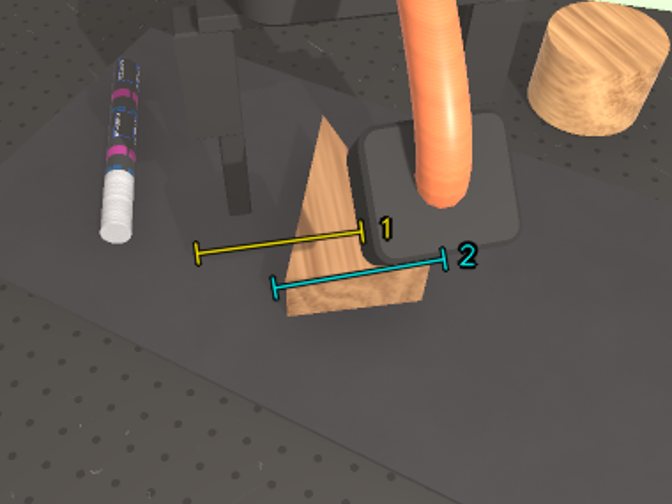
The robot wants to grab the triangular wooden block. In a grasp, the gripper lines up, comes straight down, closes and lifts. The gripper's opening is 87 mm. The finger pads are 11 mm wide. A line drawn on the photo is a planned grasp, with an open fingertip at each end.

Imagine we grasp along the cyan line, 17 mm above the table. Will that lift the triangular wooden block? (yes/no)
yes
